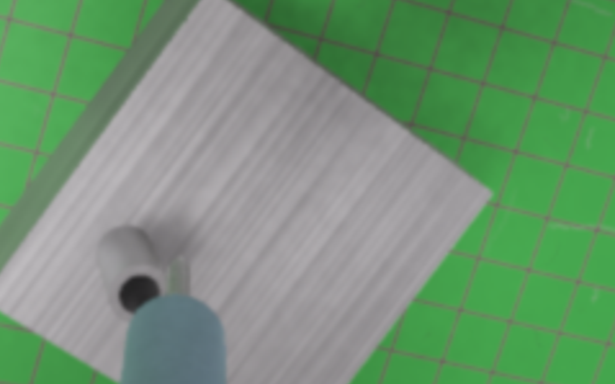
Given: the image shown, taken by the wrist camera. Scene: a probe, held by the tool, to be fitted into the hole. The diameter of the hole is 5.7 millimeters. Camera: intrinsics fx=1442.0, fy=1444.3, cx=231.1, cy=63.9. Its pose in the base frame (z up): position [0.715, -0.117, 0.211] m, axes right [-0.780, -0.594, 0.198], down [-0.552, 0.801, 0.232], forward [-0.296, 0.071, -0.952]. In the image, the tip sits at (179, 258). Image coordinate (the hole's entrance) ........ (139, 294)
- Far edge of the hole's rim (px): (146, 312)
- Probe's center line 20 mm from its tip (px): (176, 330)
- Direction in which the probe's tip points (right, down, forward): [-0.02, -0.24, 0.97]
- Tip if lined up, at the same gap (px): (166, 369)
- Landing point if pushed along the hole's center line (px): (150, 194)

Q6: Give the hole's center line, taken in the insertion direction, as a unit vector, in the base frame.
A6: [0.00, 0.00, -1.00]

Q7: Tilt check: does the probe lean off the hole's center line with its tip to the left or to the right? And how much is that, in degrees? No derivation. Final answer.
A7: 10° right

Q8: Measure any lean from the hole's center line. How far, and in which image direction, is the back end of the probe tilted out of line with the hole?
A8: 10° to the left

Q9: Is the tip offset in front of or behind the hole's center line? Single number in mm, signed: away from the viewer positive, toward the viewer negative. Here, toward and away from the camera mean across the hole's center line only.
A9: -12.4

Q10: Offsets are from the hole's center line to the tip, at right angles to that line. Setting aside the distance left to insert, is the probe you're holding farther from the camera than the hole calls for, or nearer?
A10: Nearer

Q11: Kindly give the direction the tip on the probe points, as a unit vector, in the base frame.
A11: [-0.14, -0.11, -0.98]

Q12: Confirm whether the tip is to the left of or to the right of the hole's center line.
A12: Right

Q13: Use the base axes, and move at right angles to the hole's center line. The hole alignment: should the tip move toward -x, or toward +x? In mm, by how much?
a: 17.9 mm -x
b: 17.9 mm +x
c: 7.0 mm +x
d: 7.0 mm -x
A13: d
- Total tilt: 10°
